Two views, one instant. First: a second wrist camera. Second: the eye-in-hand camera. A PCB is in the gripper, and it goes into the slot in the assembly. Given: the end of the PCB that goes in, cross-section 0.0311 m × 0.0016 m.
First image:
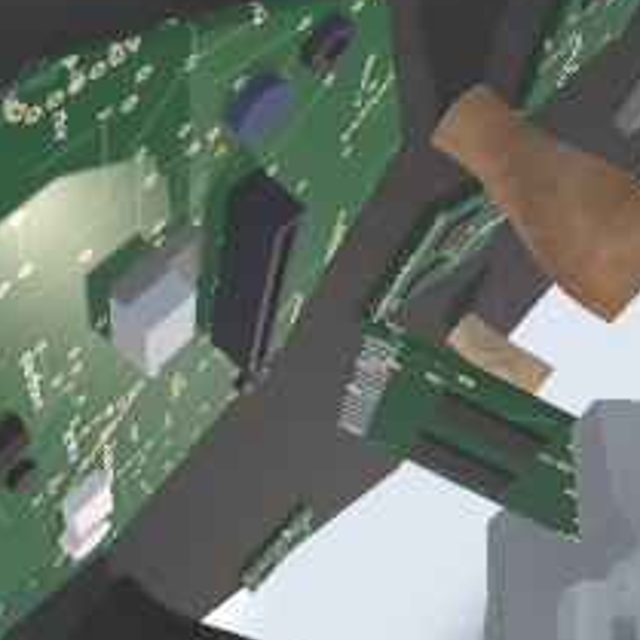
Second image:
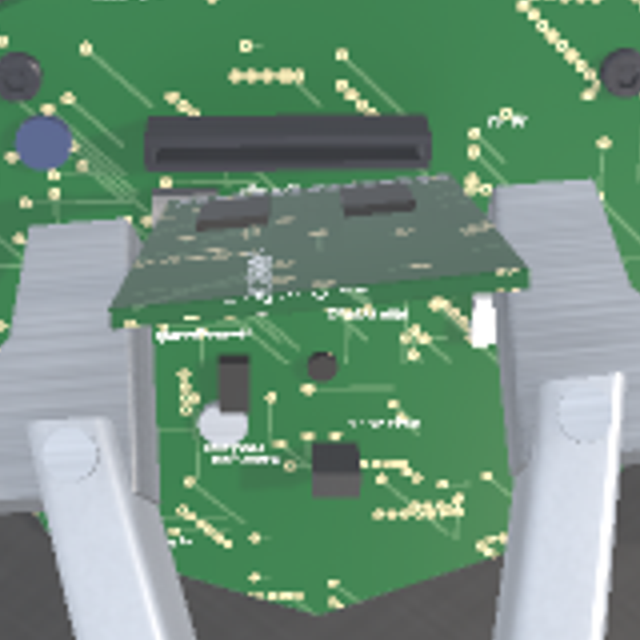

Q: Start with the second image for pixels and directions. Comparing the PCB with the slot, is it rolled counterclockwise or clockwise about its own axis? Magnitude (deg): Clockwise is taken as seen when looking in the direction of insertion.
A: counterclockwise, 5°
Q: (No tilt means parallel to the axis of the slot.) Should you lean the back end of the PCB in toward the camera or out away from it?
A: away
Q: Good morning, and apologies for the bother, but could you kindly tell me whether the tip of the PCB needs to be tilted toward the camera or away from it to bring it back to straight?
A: Toward
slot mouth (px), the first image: (273, 301)
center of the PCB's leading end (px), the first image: (351, 376)
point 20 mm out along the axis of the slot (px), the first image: (403, 416)
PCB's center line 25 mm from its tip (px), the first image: (546, 472)
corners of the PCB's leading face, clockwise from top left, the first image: (372, 314), (339, 414), (334, 425), (365, 327)
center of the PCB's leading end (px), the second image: (309, 194)
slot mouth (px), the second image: (288, 154)
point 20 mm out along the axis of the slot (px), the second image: (291, 229)
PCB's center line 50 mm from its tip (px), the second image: (319, 293)
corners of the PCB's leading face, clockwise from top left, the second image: (168, 200), (450, 173), (451, 187), (170, 215)
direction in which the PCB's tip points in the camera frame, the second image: [0.01, -0.18, 0.98]
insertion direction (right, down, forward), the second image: [-0.01, -0.45, 0.89]
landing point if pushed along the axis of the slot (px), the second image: (306, 150)
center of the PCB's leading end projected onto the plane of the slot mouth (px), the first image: (274, 308)
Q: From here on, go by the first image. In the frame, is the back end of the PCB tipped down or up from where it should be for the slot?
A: up
